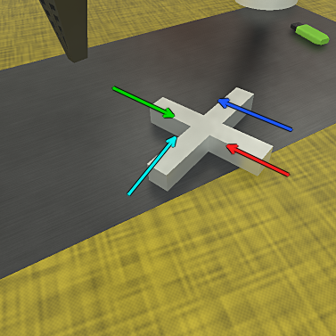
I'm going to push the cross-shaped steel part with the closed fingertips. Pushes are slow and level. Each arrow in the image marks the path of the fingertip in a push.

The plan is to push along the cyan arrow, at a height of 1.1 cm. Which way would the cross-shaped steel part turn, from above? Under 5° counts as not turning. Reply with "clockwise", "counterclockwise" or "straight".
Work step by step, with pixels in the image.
The push goes from (128, 194) to (174, 138).
In the image, it goes mostly up.
The center of mass is at (206, 133).
The push's line passes left of the center of mass.
Pushing up, left of the center of mass, turns it clockwise.
Answer: clockwise
